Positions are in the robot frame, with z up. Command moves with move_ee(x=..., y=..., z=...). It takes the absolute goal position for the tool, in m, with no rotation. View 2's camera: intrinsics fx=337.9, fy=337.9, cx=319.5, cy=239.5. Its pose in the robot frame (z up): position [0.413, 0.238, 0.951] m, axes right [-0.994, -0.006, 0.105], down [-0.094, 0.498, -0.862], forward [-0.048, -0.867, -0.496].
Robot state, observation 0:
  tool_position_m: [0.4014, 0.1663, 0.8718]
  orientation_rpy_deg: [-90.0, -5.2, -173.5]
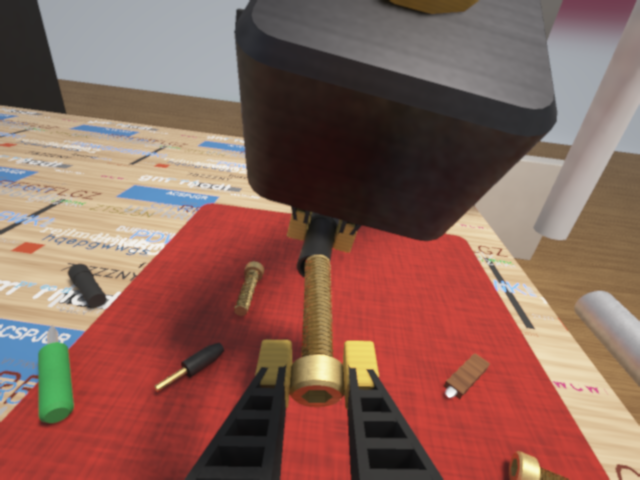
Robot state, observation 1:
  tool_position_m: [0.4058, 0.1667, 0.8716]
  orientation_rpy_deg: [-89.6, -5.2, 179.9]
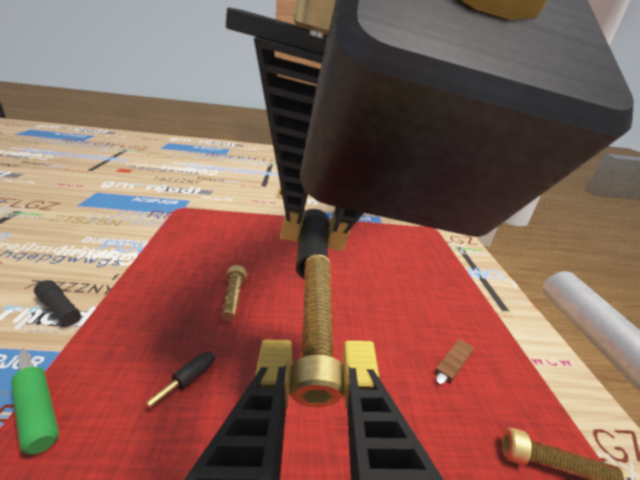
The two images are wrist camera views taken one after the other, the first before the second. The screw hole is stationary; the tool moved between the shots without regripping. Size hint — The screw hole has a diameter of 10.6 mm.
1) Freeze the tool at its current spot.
move_ee(x=0.4058, y=0.1667, z=0.8716)
